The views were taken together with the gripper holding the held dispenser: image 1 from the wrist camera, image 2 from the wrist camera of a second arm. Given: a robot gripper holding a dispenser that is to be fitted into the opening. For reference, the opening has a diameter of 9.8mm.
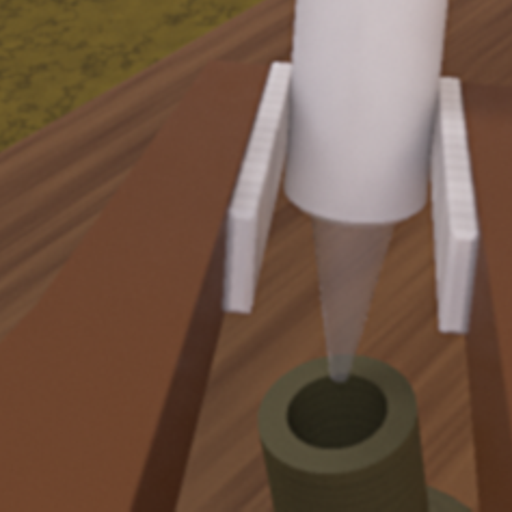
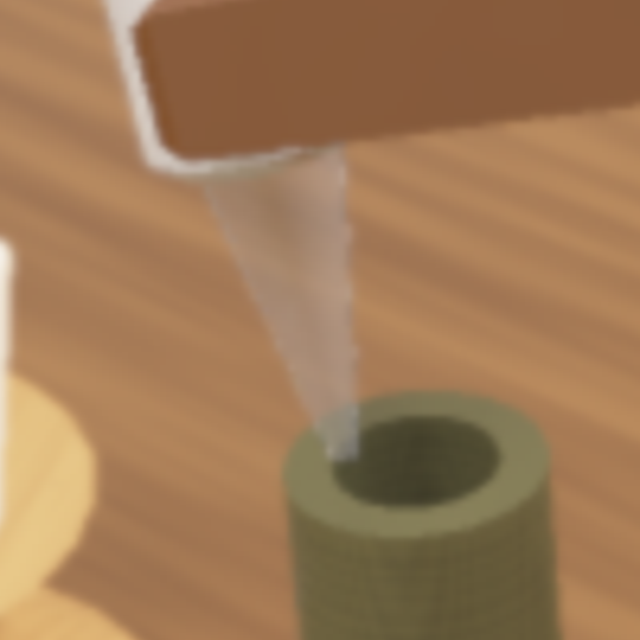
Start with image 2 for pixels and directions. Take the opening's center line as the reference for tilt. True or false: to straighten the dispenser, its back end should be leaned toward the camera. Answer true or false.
true
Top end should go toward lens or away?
toward
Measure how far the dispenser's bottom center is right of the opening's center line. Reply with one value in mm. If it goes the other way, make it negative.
-4.1
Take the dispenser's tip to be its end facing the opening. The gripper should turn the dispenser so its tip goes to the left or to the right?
So the tip goes to the left.
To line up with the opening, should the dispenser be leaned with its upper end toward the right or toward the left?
Its upper end should be leaned toward the right.
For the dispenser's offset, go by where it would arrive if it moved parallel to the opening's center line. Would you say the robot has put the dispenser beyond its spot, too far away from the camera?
Yes
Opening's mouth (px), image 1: [337, 410]
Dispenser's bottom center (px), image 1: [339, 376]
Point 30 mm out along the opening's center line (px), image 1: [297, 148]
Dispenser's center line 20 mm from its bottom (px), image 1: [355, 191]
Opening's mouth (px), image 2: [416, 461]
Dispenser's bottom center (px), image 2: [344, 454]
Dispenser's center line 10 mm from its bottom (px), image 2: [304, 294]
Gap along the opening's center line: 0.4 mm
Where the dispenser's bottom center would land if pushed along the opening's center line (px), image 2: [345, 460]
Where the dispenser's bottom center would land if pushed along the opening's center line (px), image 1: [339, 379]
